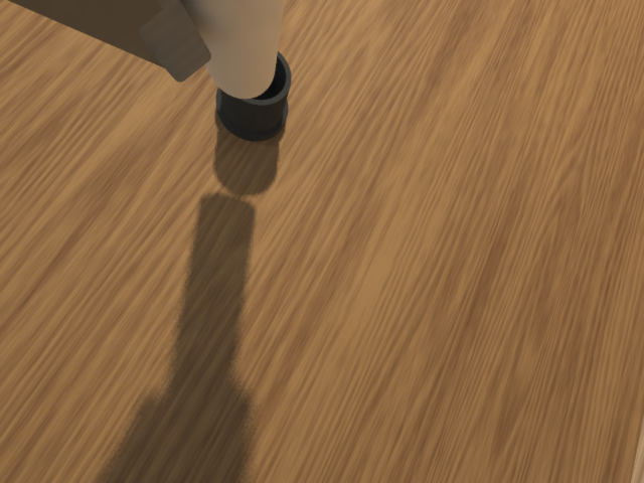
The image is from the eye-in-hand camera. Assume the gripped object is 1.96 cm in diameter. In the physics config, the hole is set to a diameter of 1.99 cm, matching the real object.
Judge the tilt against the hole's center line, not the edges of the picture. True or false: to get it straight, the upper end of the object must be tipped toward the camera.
False
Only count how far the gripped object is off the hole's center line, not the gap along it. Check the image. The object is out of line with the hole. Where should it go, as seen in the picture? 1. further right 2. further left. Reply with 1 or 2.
1
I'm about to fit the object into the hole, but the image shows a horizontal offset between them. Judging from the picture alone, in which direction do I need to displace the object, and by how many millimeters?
Right, 5 mm.
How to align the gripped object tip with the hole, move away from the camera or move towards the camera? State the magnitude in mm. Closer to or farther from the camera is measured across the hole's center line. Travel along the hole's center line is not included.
away, 5 mm
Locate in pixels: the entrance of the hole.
(256, 72)
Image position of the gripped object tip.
(241, 63)
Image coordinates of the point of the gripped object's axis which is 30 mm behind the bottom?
(232, 13)
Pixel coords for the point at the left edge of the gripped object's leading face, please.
(206, 55)
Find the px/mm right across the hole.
3.1
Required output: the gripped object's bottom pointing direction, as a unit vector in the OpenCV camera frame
[-0.19, -0.23, 0.96]
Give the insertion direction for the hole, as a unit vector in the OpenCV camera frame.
[-0.28, 0.14, 0.95]
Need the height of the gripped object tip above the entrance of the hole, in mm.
10 mm
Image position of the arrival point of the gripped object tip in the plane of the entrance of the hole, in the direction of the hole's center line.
(240, 83)
